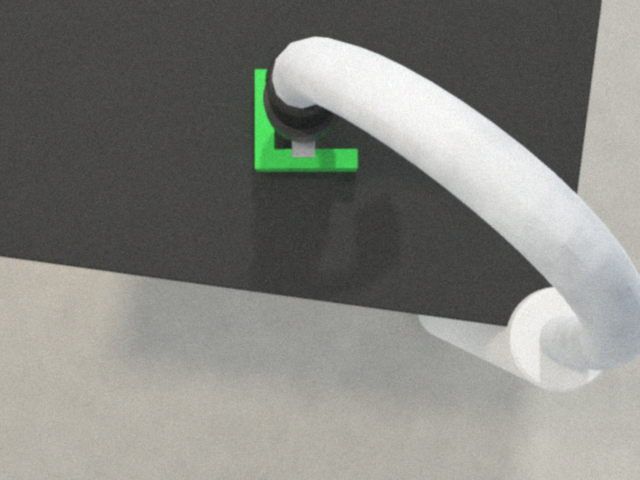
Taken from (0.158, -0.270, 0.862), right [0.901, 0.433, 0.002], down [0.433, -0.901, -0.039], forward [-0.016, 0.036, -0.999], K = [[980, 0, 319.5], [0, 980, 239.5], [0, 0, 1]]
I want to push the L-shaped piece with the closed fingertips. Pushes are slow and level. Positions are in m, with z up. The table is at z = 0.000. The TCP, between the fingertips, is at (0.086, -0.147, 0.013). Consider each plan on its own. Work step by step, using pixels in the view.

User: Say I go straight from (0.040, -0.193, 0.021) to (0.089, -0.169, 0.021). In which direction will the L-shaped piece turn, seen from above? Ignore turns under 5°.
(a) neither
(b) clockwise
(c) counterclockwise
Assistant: Center of mass: (288, 139)
Path: (233, 138) to (296, 138)
Looking along the push, its line passes 0.001 m right of the center of mass.
That leaves almost no lever to turn it.
Answer: a

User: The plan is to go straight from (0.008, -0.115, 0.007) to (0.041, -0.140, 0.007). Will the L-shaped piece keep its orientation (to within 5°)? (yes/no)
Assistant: Center of mass: (288, 139)
Path: (240, 45) to (262, 87)
The line of the push goes through the center of mass.
That leaves almost no lever to turn it.
Answer: yes

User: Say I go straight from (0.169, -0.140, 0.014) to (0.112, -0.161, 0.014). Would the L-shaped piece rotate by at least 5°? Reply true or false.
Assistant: Center of mass: (288, 139)
Path: (394, 149) to (324, 142)
The line of the push goes through the center of mass.
That leaves almost no lever to turn it.
Answer: false

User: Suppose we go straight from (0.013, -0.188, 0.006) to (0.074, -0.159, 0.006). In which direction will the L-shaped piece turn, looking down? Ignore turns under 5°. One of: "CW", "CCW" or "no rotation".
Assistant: Center of mass: (288, 139)
Path: (209, 122) to (286, 122)
Looking along the push, its line passes 0.016 m left of the center of mass.
Pushing on the left turns it clockwise.
Answer: CW

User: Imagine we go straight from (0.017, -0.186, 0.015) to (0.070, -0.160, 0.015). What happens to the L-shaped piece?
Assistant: Center of mass: (288, 139)
Path: (214, 121) to (282, 121)
Looking along the push, its line passes 0.016 m left of the center of mass.
Pushing on the left turns it clockwise.
Answer: It slides, and turns clockwise by about 10° (seen from above).
